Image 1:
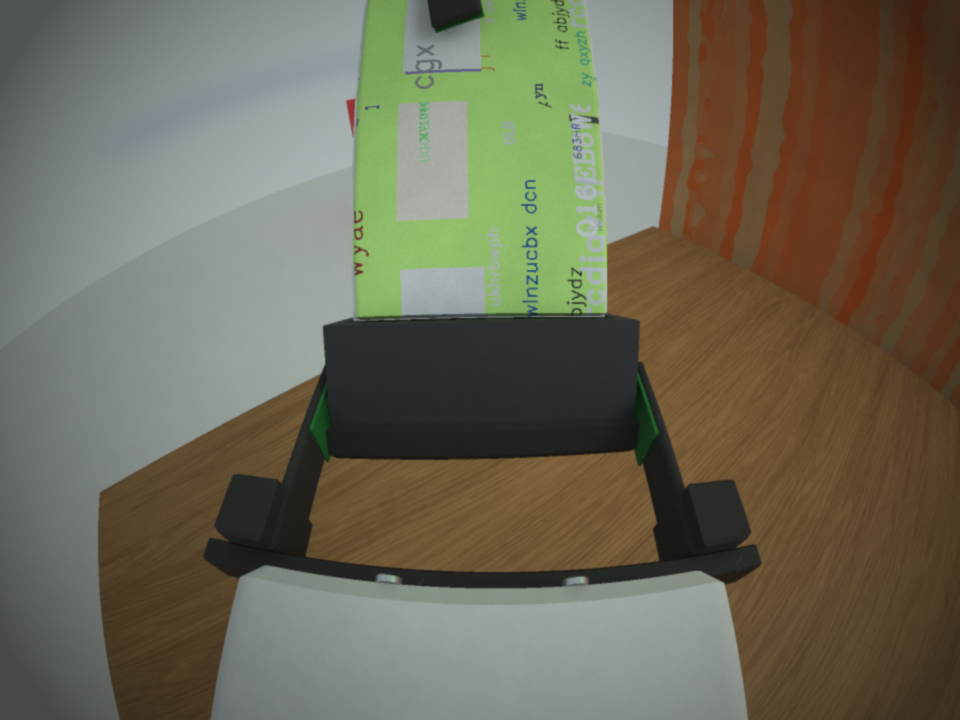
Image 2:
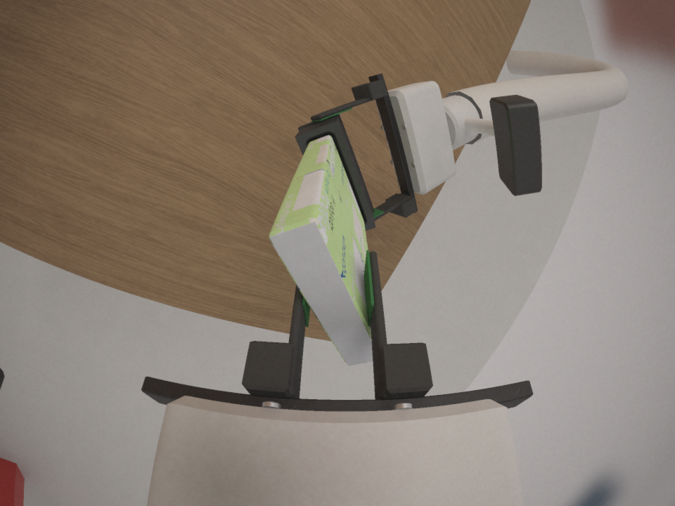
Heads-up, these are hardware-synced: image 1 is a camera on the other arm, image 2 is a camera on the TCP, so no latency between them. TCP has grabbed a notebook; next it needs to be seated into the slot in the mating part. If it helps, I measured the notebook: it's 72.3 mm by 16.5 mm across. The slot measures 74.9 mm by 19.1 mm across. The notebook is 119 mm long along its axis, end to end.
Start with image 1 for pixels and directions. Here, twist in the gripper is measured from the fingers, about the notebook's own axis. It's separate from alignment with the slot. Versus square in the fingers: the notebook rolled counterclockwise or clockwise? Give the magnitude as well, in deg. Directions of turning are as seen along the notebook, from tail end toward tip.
21° counterclockwise

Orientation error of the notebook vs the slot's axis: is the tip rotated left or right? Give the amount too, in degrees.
0°
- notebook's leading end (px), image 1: (481, 315)
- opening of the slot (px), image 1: (481, 316)
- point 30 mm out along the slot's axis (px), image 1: (479, 214)
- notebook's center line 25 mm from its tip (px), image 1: (479, 230)
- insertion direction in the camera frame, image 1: [0.01, 0.98, 0.18]
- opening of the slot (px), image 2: (338, 184)
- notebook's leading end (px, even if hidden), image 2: (338, 185)
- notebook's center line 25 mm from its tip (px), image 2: (337, 199)
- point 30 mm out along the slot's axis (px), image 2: (337, 202)
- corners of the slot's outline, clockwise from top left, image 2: (305, 141), (332, 131), (367, 224), (343, 231)
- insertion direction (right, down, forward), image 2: [0.01, -0.57, 0.82]
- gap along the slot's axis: 0.2 mm
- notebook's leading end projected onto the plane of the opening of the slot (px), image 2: (338, 185)
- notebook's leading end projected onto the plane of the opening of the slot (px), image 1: (481, 316)
